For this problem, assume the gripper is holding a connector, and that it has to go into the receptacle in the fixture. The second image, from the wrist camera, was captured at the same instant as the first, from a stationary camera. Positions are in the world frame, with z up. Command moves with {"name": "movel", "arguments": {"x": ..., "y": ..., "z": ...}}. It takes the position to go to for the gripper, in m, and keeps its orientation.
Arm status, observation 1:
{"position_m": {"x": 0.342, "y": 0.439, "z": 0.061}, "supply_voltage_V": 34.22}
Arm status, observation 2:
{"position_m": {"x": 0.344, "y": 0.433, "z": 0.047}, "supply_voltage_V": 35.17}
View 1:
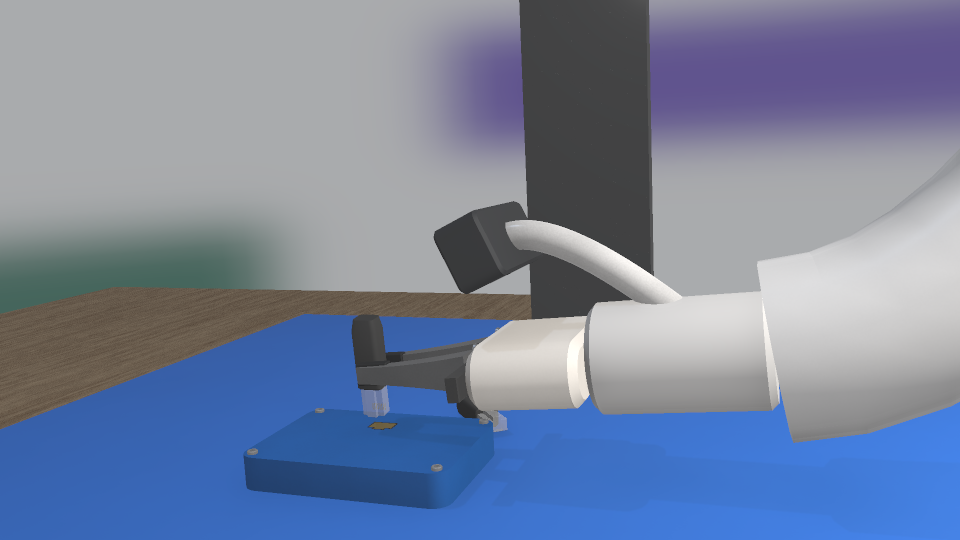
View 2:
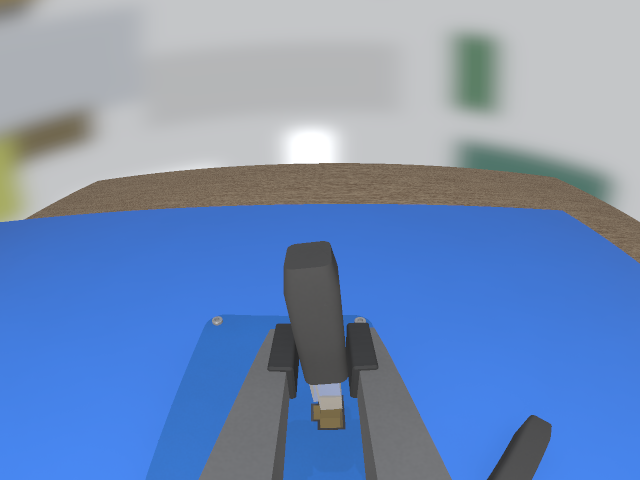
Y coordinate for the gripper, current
0.433 m
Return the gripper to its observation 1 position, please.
{"name": "movel", "arguments": {"x": 0.342, "y": 0.439, "z": 0.061}}
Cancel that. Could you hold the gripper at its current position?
{"name": "movel", "arguments": {"x": 0.344, "y": 0.433, "z": 0.047}}
